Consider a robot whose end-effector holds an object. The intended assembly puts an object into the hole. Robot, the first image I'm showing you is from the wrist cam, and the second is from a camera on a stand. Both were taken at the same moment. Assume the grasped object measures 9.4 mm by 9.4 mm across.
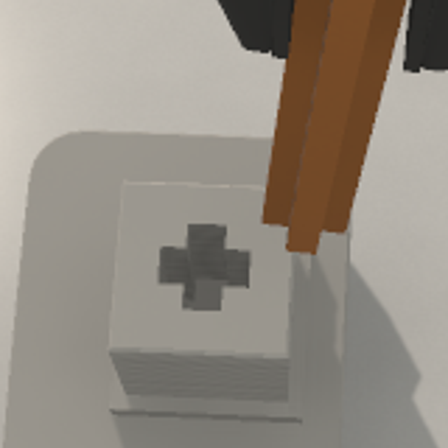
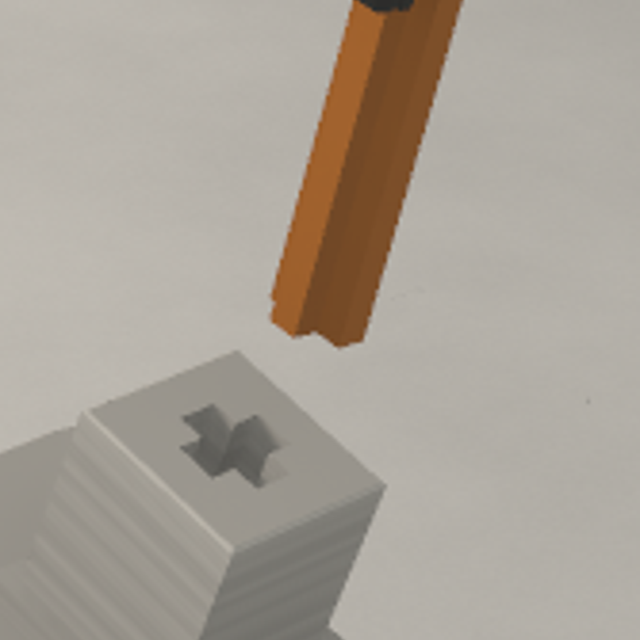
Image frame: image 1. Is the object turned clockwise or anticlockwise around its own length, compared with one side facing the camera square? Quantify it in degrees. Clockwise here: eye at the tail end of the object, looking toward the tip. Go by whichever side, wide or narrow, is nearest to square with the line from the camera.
Anticlockwise, 4 degrees
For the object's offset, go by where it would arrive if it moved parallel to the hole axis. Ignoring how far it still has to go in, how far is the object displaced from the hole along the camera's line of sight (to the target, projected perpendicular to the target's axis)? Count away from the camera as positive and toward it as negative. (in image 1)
+2.8 mm
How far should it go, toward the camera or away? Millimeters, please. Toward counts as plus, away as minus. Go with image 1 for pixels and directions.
+2.8 mm
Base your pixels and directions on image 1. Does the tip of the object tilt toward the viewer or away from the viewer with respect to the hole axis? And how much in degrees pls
Toward, 8 degrees
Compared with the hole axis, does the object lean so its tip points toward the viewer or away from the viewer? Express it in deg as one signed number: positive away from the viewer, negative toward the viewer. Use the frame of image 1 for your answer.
-8
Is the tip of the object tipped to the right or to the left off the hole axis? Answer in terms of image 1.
Left
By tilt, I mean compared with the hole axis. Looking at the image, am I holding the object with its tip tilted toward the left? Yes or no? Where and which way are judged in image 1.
Yes
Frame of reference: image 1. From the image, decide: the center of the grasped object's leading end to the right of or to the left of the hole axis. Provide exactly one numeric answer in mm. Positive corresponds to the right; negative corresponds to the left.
+11.6
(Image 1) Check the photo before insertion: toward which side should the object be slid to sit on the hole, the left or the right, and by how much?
The left, 11.6 mm
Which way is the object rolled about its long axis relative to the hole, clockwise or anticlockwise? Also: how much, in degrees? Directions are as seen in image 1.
Clockwise, 3 degrees
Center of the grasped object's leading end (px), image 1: (304, 215)
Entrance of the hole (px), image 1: (204, 267)
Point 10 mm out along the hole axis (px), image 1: (200, 238)
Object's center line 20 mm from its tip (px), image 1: (323, 122)
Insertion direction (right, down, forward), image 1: [-0.08, 0.14, 0.99]
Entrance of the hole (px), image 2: (235, 446)
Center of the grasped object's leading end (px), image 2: (316, 319)
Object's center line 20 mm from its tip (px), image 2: (368, 138)
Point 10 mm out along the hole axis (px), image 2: (266, 366)
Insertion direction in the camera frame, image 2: [-0.23, 0.80, 0.55]
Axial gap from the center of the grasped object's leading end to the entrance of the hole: 8.6 mm
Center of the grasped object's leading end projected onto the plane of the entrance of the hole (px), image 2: (290, 386)
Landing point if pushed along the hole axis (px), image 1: (303, 240)
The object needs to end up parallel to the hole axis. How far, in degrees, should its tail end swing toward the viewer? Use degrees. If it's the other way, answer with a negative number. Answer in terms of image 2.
+7
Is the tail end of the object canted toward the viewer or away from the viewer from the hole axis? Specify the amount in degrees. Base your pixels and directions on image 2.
Away, 7 degrees
